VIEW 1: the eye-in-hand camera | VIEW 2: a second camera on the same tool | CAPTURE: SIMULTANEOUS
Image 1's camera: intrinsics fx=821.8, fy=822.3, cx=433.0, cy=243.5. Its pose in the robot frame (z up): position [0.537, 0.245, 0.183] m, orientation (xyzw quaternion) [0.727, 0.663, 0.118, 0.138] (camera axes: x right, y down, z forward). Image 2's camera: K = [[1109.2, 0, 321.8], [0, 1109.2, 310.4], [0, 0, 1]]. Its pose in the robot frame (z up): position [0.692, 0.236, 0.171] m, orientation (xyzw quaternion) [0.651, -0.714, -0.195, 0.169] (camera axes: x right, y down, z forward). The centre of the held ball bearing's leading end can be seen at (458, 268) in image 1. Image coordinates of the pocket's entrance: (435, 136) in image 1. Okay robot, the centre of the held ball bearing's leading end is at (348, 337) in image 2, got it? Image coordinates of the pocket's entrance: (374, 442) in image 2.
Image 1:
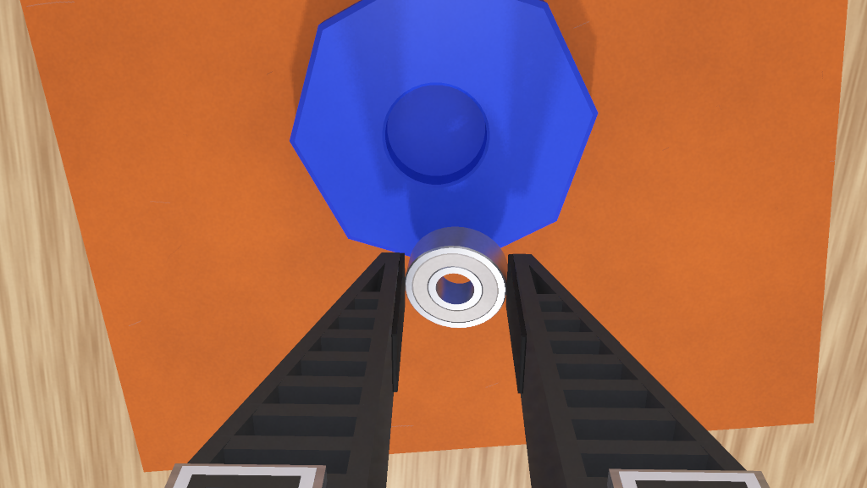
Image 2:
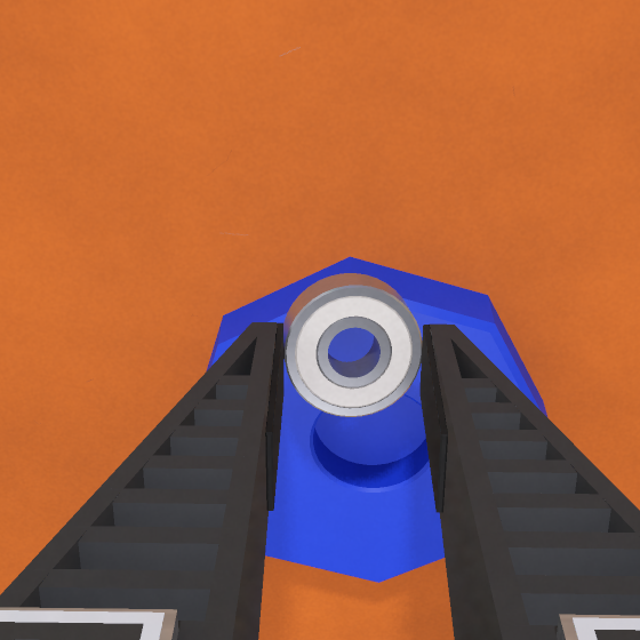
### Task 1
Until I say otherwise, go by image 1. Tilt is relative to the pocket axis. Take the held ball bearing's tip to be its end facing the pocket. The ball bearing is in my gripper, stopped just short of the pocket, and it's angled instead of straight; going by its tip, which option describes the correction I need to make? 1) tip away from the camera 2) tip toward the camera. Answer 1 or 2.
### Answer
1

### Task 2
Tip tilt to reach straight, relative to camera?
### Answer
13° away from the camera.
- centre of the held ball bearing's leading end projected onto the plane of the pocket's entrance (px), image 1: (457, 253)
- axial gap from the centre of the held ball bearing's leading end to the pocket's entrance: 8.3 mm

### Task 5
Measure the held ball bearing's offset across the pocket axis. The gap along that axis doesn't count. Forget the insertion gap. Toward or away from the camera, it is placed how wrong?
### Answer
Too far away from the camera
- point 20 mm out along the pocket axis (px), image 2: (377, 518)
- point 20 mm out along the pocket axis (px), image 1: (435, 161)
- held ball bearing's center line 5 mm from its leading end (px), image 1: (456, 282)
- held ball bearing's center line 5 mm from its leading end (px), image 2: (352, 348)

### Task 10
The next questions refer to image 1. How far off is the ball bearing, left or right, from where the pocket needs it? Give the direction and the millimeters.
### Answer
4.2 mm right
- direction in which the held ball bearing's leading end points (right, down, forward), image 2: [-0.09, -0.29, 0.95]

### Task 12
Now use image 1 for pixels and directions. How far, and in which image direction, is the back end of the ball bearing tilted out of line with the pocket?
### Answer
6° to the left
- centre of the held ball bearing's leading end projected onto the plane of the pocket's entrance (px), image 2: (348, 311)
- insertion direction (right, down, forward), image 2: [0.01, -0.50, 0.87]

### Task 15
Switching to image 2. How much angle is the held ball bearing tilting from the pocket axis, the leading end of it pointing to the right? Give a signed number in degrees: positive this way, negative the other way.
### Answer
-7

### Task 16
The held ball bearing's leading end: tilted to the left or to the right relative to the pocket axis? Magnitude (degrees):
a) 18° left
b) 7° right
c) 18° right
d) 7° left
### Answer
d
